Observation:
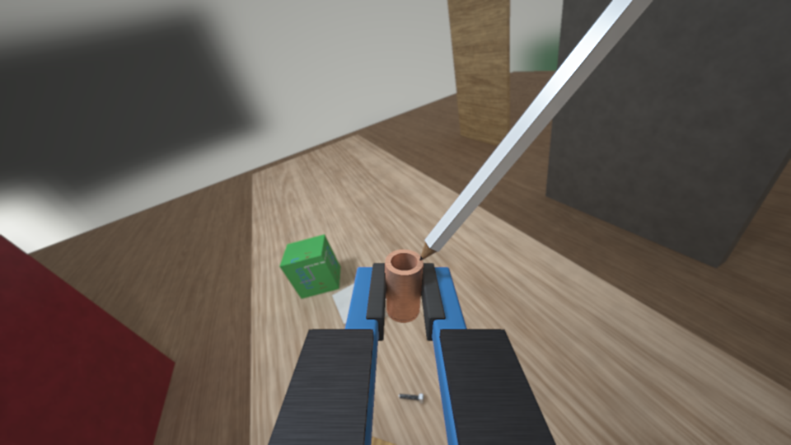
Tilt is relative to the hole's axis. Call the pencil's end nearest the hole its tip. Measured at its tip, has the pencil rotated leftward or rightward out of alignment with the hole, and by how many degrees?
Leftward, 29°

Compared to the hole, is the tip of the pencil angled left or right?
Left.

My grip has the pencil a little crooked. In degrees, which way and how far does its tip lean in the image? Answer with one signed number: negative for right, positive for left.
29°

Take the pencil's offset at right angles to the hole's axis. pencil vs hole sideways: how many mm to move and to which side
7.0 mm, left

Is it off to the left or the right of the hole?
right

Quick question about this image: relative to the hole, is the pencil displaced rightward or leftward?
It's displaced rightward.
